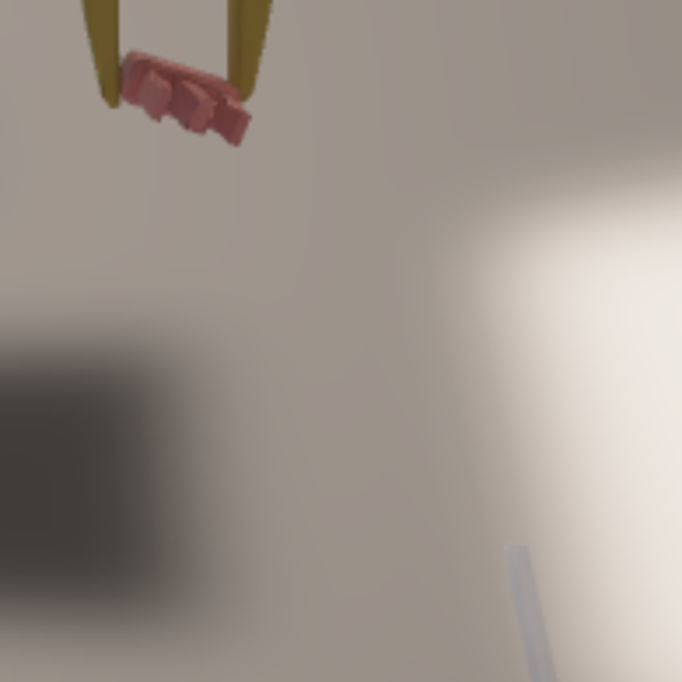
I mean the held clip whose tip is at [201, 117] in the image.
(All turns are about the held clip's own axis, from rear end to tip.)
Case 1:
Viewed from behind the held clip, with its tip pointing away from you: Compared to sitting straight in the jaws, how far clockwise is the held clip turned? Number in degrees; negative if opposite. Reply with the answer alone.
-21
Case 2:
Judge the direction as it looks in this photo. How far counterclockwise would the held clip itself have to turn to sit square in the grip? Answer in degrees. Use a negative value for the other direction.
21
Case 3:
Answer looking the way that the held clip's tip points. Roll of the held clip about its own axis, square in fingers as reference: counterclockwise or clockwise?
counterclockwise
